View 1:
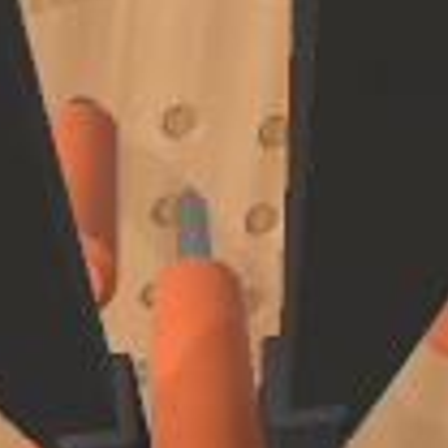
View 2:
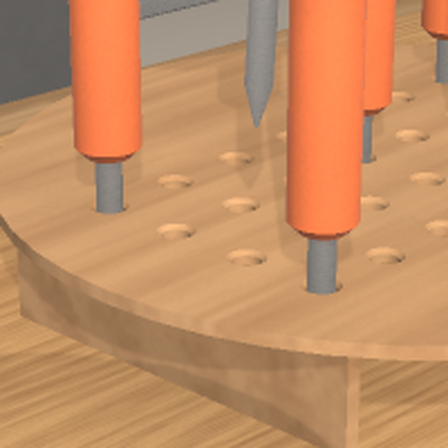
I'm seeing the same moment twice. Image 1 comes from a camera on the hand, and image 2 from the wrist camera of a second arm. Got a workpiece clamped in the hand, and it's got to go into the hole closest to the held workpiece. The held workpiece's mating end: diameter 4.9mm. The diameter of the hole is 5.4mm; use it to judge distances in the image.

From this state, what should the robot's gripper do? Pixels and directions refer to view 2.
Swing the workpiece's back end 3° to the left, pivoting on its tip. Shift the workpiece 1.5 mm to the left and 2.6 mm nearer to the camera. Then guide it straight in.
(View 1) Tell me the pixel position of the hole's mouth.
(182, 124)
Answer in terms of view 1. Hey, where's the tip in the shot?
(189, 187)
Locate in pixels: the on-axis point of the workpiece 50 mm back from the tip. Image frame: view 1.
(201, 358)
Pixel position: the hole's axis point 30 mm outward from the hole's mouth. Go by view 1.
(190, 186)
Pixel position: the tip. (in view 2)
(256, 126)
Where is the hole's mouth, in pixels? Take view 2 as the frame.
(246, 257)
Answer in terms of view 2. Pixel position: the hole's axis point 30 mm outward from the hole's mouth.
(247, 91)
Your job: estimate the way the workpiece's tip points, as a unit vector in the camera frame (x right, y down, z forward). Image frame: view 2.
[-0.06, 0.92, 0.40]
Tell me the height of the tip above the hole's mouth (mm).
22.9 mm
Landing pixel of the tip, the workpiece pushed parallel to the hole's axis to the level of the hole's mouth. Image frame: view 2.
(255, 251)
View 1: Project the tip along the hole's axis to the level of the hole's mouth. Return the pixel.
(183, 140)
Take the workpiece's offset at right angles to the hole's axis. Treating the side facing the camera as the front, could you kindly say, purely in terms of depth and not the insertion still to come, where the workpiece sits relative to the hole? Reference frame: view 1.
Behind it
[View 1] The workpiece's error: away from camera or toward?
Away from the camera.
